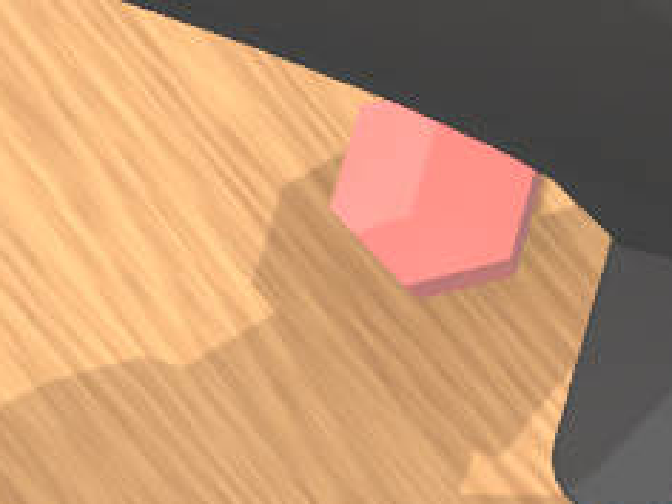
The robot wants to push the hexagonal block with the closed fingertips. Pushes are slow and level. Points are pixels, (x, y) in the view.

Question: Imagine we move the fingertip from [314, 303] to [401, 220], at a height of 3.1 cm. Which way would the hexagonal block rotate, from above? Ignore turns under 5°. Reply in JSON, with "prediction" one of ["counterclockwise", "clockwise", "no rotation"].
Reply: {"prediction": "no rotation"}
